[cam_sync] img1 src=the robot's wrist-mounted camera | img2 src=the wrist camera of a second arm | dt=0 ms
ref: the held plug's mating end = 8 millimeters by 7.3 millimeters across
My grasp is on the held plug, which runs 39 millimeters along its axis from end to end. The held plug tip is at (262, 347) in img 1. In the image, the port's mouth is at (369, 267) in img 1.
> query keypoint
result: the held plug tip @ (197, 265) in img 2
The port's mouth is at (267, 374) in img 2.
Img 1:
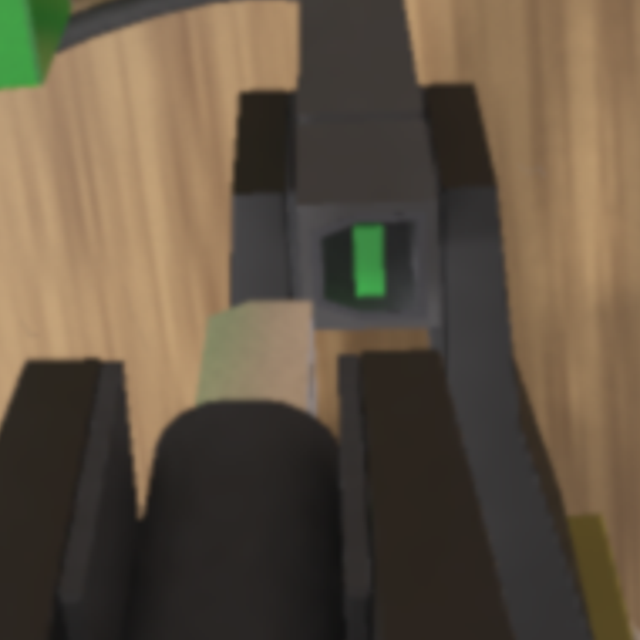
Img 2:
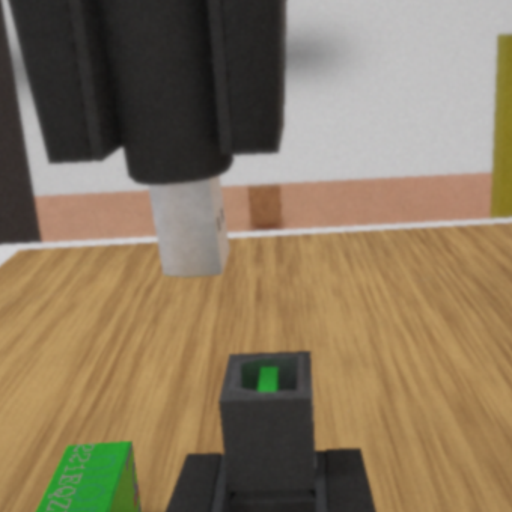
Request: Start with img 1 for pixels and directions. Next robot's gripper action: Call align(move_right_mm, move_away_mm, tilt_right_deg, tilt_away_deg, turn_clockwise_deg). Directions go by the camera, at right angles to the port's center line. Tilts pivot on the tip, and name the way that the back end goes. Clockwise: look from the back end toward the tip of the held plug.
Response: align(8.1, 2.9, 2, -2, 0)
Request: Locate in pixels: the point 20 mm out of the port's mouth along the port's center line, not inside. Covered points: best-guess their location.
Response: (382, 439)
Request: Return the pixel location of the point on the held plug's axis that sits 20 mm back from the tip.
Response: (241, 571)
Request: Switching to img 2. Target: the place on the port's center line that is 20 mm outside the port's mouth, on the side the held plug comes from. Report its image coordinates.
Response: (256, 223)
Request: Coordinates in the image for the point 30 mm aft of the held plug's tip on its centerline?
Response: (158, 10)
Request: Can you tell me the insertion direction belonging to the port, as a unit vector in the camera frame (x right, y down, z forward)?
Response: [0.05, 0.95, 0.32]
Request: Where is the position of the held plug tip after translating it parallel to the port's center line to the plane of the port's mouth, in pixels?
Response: (207, 364)
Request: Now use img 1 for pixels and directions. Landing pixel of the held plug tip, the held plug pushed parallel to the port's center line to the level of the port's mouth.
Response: (266, 236)
